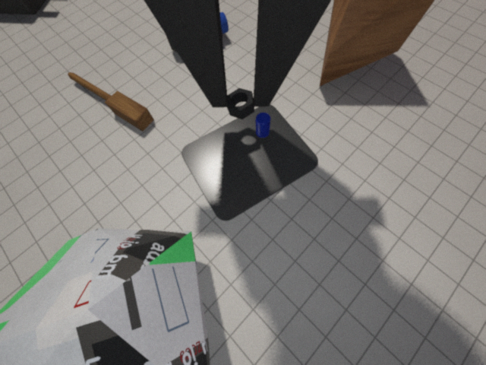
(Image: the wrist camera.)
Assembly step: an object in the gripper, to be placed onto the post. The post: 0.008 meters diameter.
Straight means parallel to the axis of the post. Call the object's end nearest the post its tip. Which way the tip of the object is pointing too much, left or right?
It points too much to the right.
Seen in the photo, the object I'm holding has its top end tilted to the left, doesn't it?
Yes
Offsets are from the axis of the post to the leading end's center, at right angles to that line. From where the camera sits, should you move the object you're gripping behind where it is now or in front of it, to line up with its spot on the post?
In front
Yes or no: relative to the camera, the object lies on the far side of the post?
Yes
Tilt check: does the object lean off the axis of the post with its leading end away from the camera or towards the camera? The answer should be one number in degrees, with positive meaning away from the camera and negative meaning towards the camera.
-1
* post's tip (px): (263, 117)
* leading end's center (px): (242, 108)
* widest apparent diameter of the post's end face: 15 px
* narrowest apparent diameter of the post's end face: 12 px
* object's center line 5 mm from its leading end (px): (240, 101)
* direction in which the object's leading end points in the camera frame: [0.20, 0.39, 0.90]
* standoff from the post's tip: 3.2 mm
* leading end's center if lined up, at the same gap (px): (263, 113)
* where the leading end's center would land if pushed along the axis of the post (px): (242, 112)
